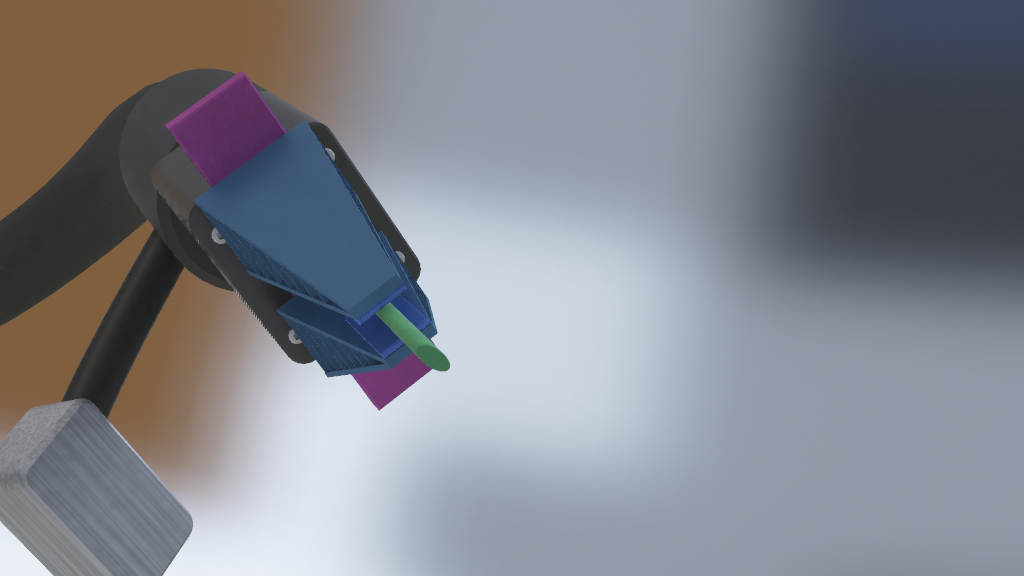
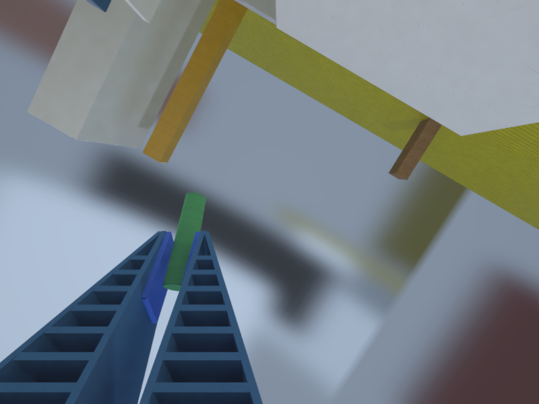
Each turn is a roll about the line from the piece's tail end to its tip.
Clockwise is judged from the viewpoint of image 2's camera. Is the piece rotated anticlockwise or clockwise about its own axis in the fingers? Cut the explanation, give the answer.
Clockwise

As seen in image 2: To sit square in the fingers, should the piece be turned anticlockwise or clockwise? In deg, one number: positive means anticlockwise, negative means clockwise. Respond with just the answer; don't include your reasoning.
+18

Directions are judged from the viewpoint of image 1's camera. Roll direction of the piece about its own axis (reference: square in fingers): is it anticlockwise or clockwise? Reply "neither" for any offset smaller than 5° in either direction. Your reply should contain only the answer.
Anticlockwise

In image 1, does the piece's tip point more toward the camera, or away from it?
Toward
